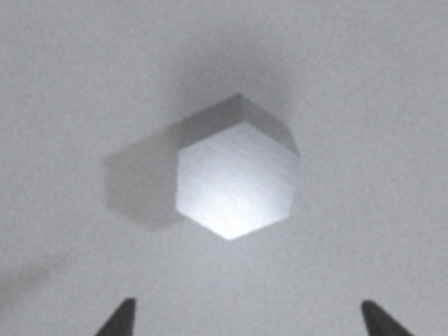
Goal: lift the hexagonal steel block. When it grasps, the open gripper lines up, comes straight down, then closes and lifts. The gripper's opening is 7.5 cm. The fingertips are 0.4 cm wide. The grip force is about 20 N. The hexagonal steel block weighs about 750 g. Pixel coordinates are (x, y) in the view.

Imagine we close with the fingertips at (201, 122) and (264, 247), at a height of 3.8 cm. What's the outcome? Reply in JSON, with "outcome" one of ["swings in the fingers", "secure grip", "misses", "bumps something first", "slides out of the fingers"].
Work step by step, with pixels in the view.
Way in: clear.
Between the pads: nothing. They close 0.2 cm short of it.
Answer: {"outcome": "misses"}
